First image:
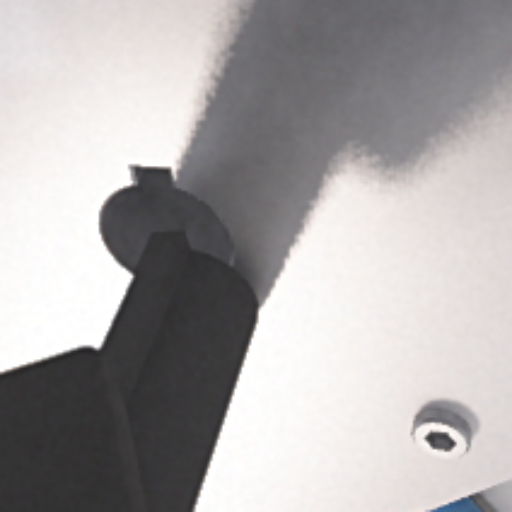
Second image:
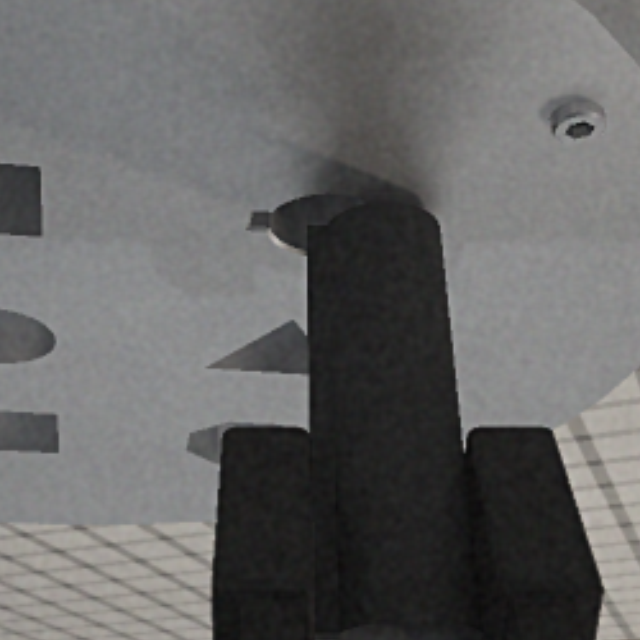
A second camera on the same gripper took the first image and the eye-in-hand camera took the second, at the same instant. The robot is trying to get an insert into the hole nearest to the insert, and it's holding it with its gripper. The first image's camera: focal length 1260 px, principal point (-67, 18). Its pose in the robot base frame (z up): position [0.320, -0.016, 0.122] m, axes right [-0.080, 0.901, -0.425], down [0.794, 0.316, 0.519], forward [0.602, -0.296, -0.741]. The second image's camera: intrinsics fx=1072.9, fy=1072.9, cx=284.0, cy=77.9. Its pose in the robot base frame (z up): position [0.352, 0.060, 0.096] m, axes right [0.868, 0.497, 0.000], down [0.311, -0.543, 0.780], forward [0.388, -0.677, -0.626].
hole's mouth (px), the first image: (164, 238)
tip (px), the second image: (382, 232)
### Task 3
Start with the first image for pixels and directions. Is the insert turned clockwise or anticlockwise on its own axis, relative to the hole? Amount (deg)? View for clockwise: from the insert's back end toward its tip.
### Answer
9° anticlockwise
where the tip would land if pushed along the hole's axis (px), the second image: (381, 219)
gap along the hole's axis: 1.7 mm
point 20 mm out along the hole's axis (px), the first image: (94, 395)
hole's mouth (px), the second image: (326, 227)
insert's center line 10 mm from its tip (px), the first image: (163, 375)
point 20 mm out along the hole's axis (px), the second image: (331, 404)
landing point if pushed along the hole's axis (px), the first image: (199, 286)
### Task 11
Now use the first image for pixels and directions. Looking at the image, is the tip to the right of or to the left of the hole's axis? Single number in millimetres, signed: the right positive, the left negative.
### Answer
4.7
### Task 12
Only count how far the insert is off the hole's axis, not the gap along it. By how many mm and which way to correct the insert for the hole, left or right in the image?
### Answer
4.7 mm left
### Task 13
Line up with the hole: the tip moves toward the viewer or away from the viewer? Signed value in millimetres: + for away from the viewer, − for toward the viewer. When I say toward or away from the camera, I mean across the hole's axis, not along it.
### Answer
-4.0
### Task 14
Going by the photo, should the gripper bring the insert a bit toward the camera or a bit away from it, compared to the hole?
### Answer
A bit toward the camera, 4.0 mm.
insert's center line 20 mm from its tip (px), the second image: (394, 415)
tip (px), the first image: (194, 298)
